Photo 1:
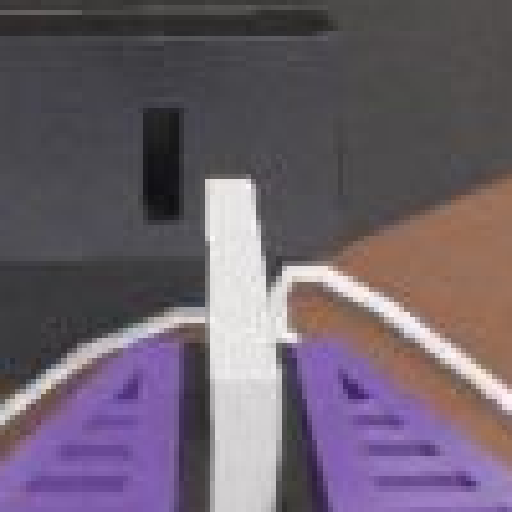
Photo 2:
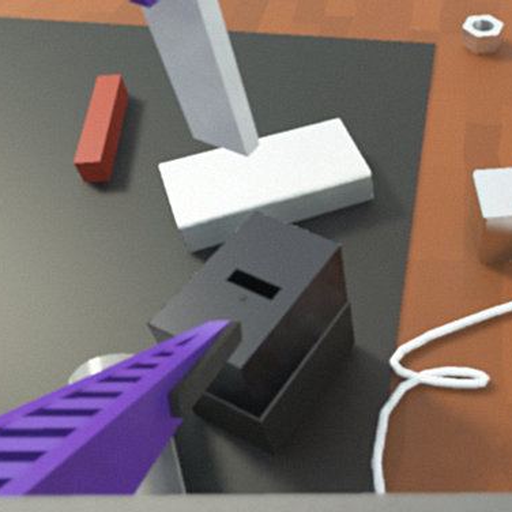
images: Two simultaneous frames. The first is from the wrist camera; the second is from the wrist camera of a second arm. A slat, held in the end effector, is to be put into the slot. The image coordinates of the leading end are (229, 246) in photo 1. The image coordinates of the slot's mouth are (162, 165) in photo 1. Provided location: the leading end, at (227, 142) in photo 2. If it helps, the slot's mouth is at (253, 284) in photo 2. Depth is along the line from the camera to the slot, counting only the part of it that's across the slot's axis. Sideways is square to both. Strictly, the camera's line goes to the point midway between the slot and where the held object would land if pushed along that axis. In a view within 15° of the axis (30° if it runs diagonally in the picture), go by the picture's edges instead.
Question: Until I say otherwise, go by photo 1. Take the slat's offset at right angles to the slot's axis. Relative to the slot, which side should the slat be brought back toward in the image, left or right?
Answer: Left
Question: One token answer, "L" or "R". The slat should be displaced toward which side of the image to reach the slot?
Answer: L
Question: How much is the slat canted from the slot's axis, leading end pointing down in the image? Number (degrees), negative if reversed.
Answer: +0.1
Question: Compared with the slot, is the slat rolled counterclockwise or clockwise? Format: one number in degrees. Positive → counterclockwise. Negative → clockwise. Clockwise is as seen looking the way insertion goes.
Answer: 0.0
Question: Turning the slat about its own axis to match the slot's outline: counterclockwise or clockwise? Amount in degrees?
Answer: 0.0 degrees
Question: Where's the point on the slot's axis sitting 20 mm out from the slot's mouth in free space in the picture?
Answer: (170, 198)
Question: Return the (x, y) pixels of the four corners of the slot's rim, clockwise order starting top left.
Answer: (142, 107), (181, 107), (182, 221), (144, 222)
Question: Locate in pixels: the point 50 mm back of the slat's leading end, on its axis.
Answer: (240, 405)
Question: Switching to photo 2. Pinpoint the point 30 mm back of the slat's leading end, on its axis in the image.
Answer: (184, 20)
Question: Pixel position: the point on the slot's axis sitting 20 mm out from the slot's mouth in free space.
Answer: (238, 234)
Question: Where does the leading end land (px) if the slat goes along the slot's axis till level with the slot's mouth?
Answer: (263, 271)
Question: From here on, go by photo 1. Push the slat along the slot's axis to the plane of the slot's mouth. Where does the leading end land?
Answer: (200, 161)
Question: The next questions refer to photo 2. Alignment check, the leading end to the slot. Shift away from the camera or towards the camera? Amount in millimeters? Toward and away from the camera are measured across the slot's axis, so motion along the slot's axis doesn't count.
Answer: Towards, 3.8 mm
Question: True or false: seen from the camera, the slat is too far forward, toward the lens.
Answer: False
